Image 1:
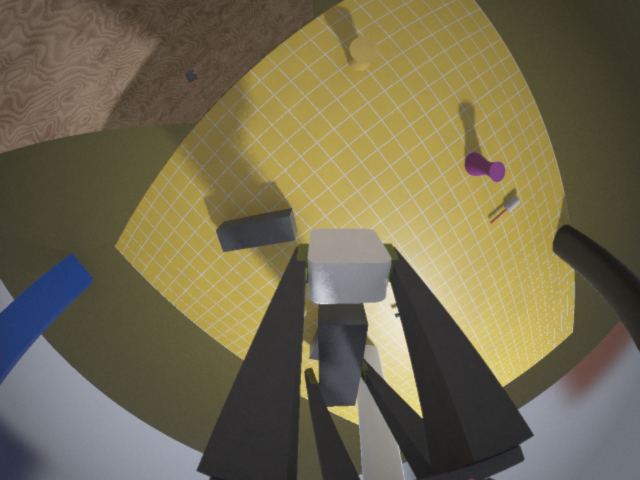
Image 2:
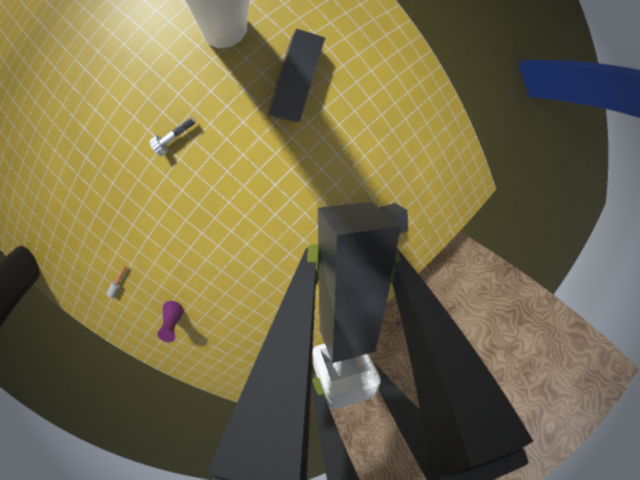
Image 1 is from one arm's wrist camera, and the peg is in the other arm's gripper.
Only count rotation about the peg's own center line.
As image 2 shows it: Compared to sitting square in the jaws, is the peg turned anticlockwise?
Yes
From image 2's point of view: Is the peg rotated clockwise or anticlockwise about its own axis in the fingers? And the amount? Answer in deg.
17° anticlockwise
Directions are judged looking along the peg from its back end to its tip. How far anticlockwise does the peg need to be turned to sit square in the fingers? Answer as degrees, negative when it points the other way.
-17
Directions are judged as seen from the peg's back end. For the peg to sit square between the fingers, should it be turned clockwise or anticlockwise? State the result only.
Clockwise
